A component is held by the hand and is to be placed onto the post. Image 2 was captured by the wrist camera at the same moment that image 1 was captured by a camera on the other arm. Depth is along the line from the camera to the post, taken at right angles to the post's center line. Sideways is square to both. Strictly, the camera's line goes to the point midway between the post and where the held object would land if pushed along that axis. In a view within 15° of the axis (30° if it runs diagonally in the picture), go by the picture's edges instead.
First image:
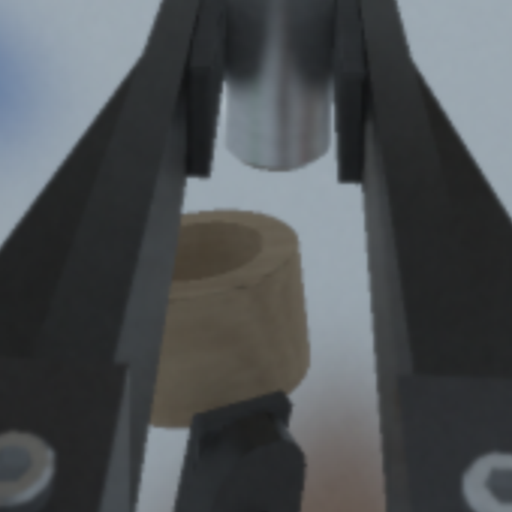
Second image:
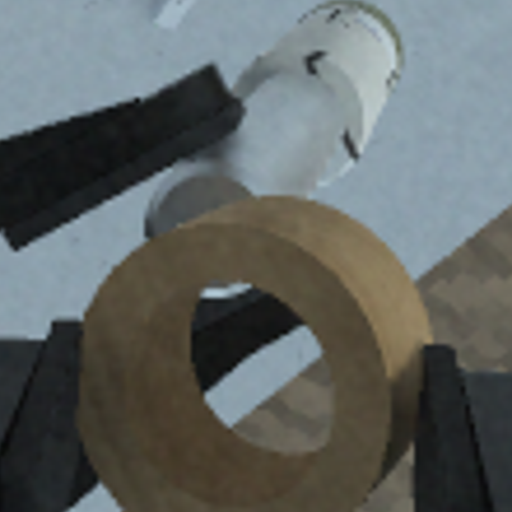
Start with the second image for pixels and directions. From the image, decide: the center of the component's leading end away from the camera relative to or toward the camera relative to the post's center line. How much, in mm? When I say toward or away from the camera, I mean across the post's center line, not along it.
1 mm away
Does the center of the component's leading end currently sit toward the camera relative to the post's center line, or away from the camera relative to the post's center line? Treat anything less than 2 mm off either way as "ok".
ok
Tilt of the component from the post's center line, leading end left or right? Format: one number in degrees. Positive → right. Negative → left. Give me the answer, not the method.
11
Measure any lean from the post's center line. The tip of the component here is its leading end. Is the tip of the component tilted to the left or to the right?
The tip is tilted to the right.
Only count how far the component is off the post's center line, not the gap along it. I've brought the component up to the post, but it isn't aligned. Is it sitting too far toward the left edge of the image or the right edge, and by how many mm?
The right edge, 10 mm
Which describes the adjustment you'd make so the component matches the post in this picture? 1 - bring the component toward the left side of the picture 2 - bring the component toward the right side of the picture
1
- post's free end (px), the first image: (276, 148)
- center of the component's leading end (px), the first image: (196, 250)
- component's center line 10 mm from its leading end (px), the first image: (204, 339)
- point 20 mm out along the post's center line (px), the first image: (272, 320)
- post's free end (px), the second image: (210, 231)
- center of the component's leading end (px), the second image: (284, 349)
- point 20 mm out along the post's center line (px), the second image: (165, 290)
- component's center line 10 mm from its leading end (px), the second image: (241, 382)
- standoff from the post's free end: 15 mm
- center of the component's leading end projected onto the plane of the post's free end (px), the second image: (306, 300)
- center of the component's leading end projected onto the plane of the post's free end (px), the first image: (199, 126)
